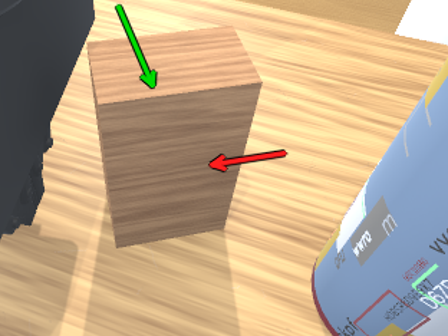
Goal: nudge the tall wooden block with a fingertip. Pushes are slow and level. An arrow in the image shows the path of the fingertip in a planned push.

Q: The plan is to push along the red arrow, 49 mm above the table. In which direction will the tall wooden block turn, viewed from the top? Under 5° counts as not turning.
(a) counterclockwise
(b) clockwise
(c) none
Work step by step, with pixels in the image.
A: The push goes from (284, 153) to (212, 164).
In the image, it goes mostly left.
The center of mass is at (166, 151). Projected to the push's height, it's at (167, 147).
The push's line passes below the center of mass.
Pushing left, below the center of mass, turns it clockwise.
Answer: b
